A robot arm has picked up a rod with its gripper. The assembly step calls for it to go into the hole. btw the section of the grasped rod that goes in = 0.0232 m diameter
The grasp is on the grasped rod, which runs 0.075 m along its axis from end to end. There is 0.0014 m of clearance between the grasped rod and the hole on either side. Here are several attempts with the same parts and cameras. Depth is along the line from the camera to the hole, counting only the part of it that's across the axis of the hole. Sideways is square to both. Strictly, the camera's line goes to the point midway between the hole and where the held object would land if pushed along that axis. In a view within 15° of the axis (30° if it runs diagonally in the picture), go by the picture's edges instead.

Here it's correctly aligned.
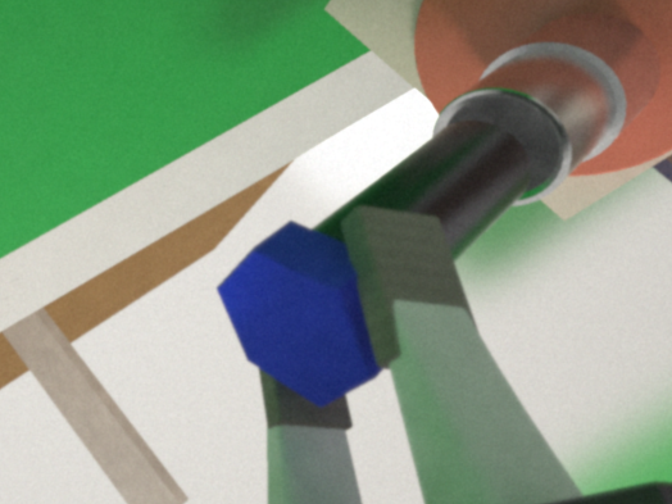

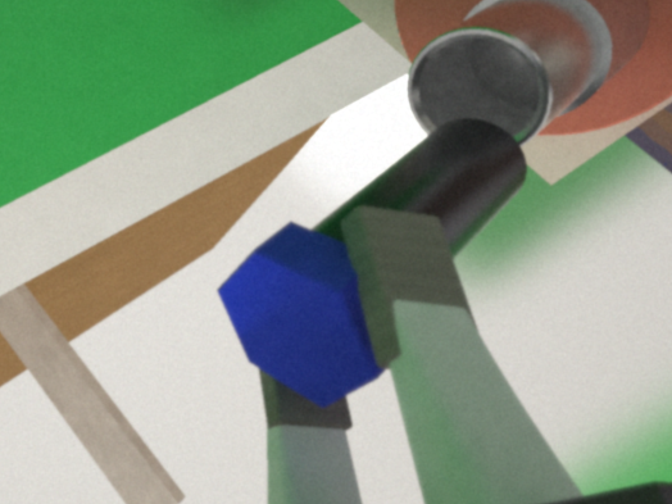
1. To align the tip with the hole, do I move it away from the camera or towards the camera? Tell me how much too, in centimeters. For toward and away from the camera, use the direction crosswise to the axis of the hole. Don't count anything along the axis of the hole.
Towards, 1.1 cm

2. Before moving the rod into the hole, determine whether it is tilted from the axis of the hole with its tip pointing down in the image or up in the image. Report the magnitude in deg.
Up, 1°

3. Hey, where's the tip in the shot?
(471, 163)

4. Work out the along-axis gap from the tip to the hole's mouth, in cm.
0.2 cm

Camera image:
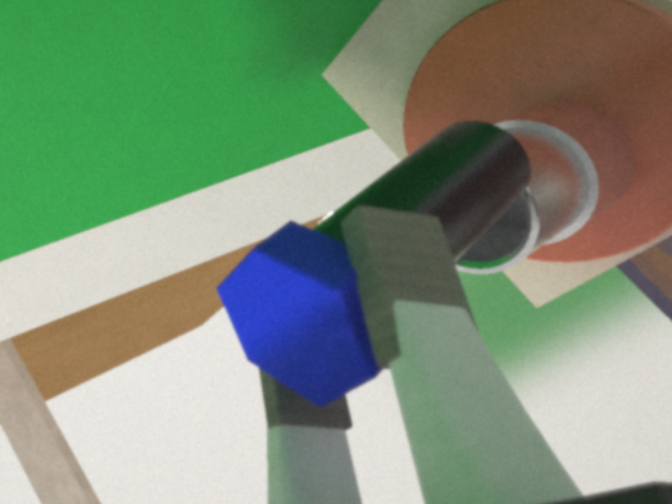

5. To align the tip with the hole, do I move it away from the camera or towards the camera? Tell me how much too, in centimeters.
Away, 1.0 cm

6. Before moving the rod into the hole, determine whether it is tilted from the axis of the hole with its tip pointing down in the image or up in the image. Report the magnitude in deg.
Up, 8°

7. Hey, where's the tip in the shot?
(475, 166)

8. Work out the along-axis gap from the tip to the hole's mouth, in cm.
0.2 cm

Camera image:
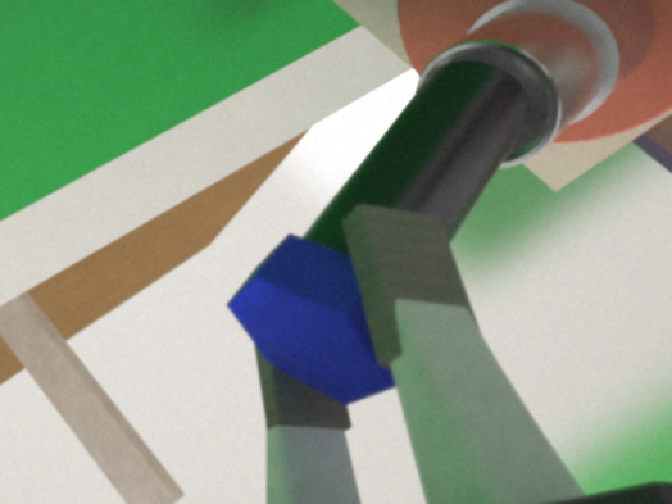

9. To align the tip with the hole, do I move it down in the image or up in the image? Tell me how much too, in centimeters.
Down, 0.2 cm

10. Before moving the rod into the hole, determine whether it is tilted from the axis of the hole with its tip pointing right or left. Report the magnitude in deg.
Left, 6°

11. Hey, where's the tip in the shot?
(472, 104)

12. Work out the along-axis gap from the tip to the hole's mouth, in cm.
0.3 cm

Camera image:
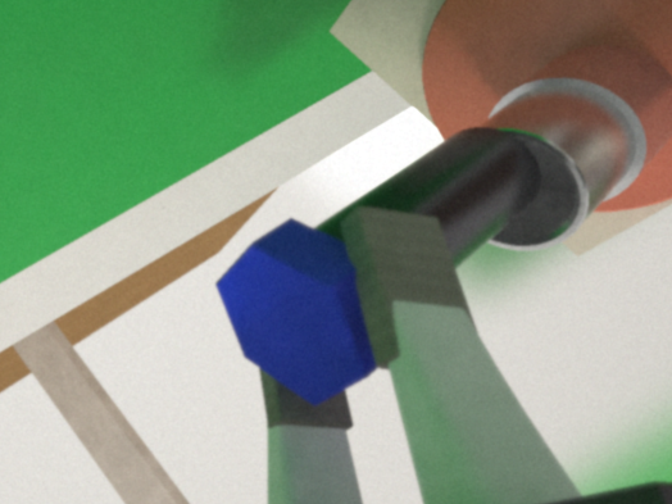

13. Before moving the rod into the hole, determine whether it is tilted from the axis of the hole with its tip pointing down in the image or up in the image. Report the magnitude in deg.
Down, 2°

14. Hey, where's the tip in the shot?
(485, 173)

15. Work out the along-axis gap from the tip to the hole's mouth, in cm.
0.1 cm
